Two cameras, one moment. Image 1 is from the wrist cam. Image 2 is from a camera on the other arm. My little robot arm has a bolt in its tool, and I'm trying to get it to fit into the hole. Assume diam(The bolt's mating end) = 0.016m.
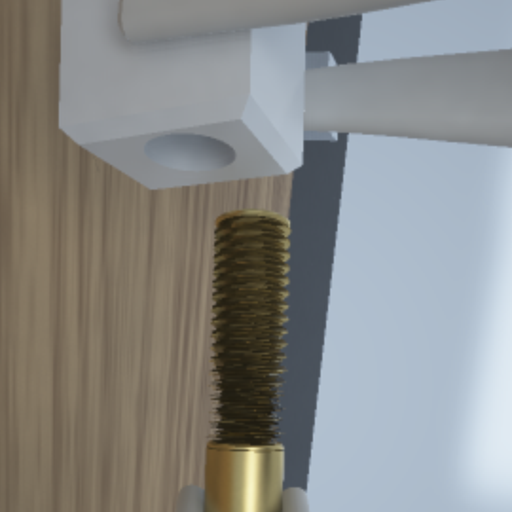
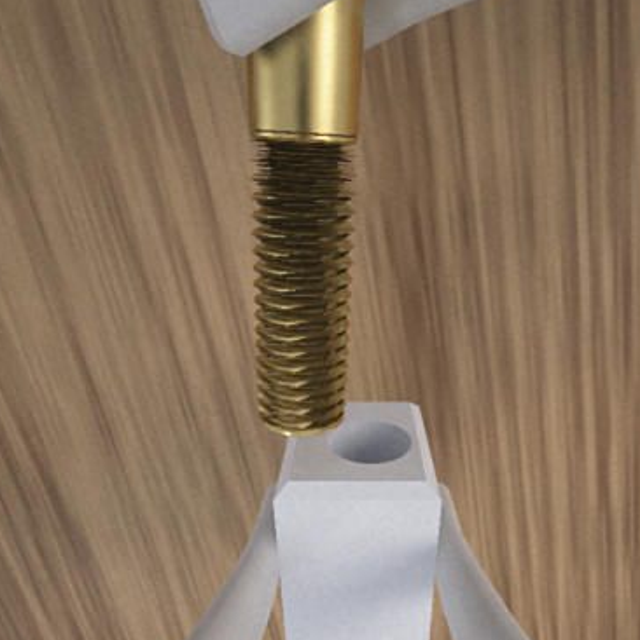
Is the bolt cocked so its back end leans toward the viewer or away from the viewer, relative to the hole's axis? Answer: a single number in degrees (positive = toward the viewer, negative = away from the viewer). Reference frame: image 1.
3
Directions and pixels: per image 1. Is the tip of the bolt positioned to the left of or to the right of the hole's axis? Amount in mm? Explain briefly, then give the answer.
Tip at [252, 221], hole at [190, 153]
Gap along the axis ≈ 9.9 mm
Pushed straight in, it lands at [254, 173]
Its miss has a component of 64.0 px to the right
Scale that way ≈ 5.12 px/mm
Offset = 64.0 / 5.12 = 12.5 mm
Final answer: right, 12.5 mm
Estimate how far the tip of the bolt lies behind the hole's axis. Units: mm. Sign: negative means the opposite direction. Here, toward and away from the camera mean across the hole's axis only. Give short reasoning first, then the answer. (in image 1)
Image 1: tip at [252, 221], hole at [190, 153]
Image 2: tip at [302, 416], hole at [370, 440]
Let g be the gap along the axis, d the offset away from image 1's camera, and s the offset to the right in image 1
s ≈ 12.5 mm
In image 1 it looks 12.0 mm out along the axis: 0.93 g + 0.37 d - 0.02 s = 12.0
In image 2 it looks -12.4 mm across the axis (right is positive): -0.92 d - 0.39 s = -12.4
Solving: g = 9.9 mm, d = 8.2 mm
Final answer: 8.2
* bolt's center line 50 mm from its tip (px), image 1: [244, 468]
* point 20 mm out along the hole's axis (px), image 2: [371, 349]
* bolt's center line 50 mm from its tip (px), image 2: [304, 100]
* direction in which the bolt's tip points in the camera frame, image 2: [-0.06, 0.89, 0.46]
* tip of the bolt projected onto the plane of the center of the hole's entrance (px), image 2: [304, 462]
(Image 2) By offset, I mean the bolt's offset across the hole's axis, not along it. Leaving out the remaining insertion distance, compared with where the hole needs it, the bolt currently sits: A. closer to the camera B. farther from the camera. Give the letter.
A
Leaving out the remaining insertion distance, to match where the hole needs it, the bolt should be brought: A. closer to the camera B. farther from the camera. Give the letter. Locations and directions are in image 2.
B
